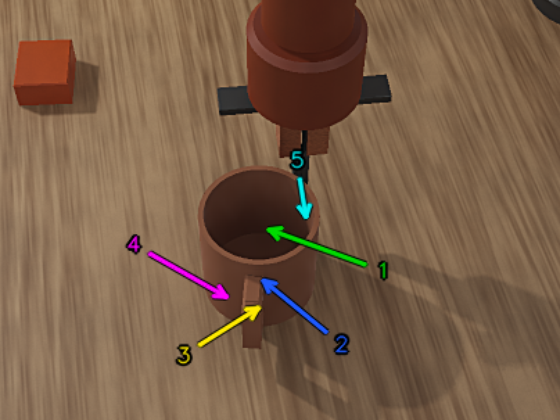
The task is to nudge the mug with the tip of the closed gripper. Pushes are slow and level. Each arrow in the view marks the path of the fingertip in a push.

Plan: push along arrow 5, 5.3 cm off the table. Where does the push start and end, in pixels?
From (299, 179) to (305, 216)

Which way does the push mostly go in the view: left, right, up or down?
down

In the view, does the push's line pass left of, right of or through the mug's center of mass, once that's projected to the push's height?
Right of it

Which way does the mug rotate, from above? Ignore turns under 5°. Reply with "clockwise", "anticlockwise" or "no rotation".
clockwise
